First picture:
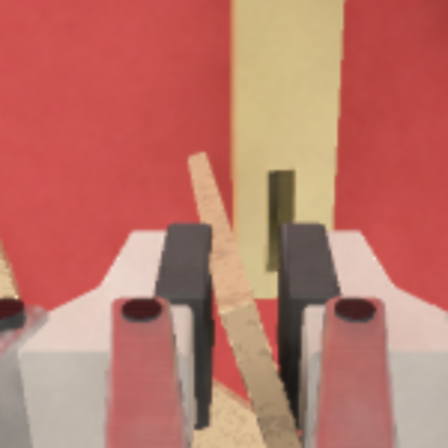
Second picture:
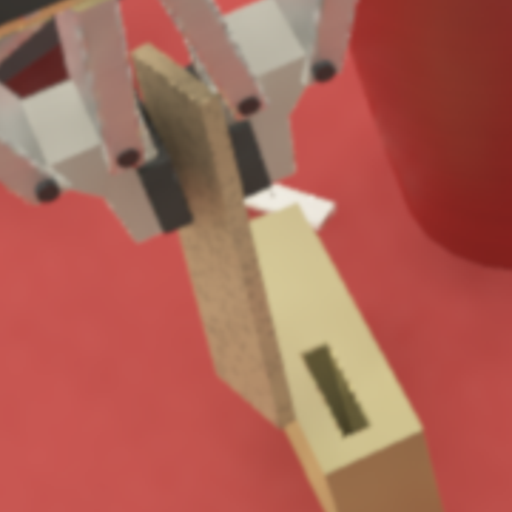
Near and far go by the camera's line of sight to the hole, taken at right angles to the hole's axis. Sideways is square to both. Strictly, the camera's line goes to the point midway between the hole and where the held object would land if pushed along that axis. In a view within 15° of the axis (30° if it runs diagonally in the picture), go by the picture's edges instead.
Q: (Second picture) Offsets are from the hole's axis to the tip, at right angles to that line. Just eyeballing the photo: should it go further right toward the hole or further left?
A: It should go further right.

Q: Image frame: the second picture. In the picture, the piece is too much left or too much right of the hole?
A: Too much left

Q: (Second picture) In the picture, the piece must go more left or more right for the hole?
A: More right

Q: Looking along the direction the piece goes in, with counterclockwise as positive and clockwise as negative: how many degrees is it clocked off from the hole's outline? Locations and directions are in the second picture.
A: 17°

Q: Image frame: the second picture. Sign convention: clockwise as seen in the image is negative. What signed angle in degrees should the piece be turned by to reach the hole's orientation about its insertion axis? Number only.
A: -17

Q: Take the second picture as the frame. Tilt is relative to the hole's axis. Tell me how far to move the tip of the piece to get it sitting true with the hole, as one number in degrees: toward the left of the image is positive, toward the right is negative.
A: -3°

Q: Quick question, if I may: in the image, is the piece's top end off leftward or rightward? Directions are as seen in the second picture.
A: It is off 3° rightward.

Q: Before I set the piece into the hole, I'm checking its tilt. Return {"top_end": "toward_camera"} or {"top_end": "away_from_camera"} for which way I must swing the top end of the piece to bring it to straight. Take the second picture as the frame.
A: {"top_end": "toward_camera"}

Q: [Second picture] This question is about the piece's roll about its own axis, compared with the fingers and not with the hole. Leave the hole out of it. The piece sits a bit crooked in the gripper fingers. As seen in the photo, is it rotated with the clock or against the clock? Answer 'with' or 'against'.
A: against

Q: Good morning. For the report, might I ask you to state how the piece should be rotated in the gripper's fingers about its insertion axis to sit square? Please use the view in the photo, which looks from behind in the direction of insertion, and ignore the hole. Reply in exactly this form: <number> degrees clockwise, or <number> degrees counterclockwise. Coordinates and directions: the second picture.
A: 17 degrees clockwise
